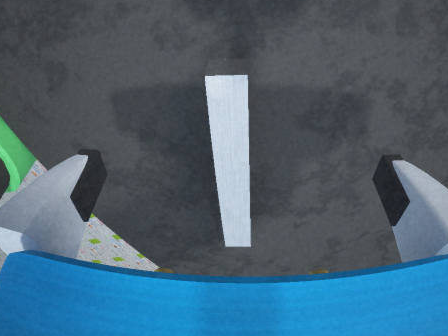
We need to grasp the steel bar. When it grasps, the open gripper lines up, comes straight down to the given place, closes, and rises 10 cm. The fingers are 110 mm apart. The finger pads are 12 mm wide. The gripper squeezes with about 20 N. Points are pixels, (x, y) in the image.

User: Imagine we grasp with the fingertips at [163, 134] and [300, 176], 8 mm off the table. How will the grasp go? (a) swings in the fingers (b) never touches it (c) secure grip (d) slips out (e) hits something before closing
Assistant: a
